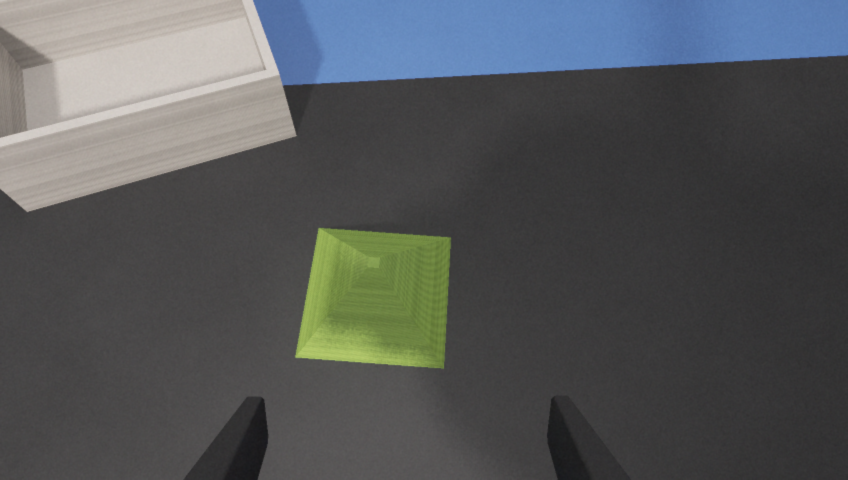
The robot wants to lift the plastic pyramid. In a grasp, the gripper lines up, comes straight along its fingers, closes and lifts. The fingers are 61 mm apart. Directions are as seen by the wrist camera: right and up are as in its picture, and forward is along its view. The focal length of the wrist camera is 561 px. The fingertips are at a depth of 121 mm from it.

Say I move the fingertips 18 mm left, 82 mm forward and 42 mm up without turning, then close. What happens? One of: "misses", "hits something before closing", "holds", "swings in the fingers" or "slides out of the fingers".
slides out of the fingers
